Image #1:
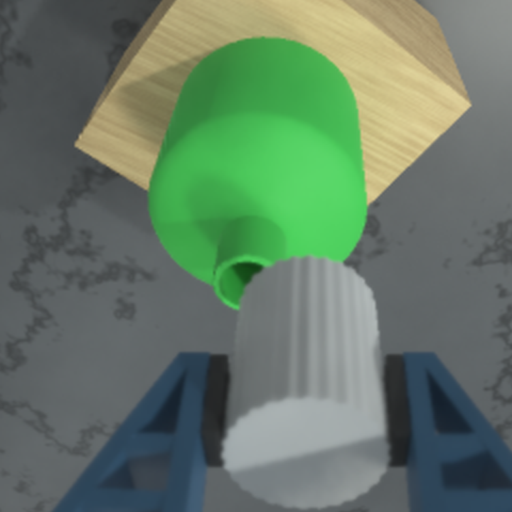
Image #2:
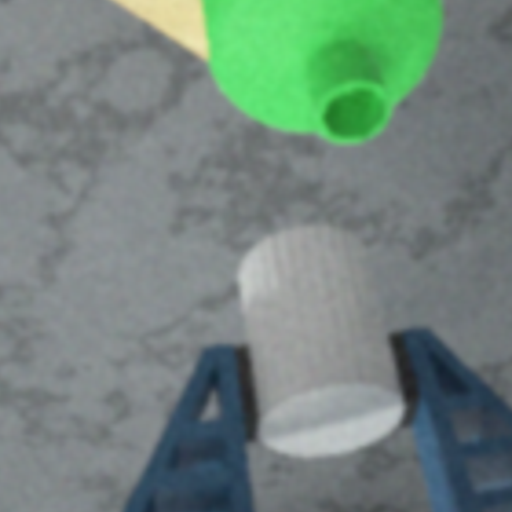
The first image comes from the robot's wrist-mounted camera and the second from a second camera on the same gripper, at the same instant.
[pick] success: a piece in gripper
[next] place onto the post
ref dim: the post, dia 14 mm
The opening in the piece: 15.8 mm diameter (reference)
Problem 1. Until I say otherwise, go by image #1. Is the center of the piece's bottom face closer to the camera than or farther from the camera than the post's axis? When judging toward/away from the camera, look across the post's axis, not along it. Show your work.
Image #1: leading end at (307, 312), post at (248, 285)
Image #2: leading end at (303, 267), post at (353, 113)
Let g be the gap along the axis, d the offset away from image #1's camera, and s the offset to the right in image #1
s ≈ 10.4 mm
In image #1 it looks 3.2 mm out along the axis: 0.64 g + 0.77 d - 0.04 s = 3.2
In image #2 it looks 21.7 mm out along the axis: 0.64 g - 0.7 d - 0.33 s = 21.7
Solving: g = 23.3 mm, d = -14.6 mm
Answer: Closer
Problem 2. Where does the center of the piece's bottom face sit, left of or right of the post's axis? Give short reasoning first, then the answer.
Leading end at (307, 312), post at (248, 285)
Gap along the axis ≈ 23.3 mm
Pushed straight on, it lands at (308, 225)
Its miss has a component of 56.2 px right
Scale that way ≈ 5.41 px/mm
Offset = 56.2 / 5.41 = 10.4 mm
Answer: Right
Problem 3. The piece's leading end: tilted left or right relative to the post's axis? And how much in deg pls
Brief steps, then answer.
Leading end at (307, 312)
30 mm back along its center line: (306, 457)
If it were straight, that would be at (305, 467)
The difference has a component of 0.8 px left
At about 7.88 px/mm, that's 0.8 / 7.88 = 0.1 mm
Its back end leans asin(0.1 / 30) = 0° that way
Answer: 0 degrees
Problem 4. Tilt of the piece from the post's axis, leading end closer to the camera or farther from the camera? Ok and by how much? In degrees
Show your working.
Leading end at (307, 312)
30 mm back along its center line: (306, 457)
If it were straight, that would be at (305, 467)
The difference has a component of 10.3 px closer to the camera
At about 4.75 px/mm, that's 10.3 / 4.75 = 2.2 mm
Its back end leans asin(2.2 / 30) = 4° that way, so its leading end points farther from the camera
Answer: Farther, 4 degrees
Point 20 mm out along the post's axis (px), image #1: (240, 359)
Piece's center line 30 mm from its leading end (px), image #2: (331, 421)
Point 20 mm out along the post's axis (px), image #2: (378, 188)
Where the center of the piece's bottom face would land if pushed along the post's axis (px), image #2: (284, 176)
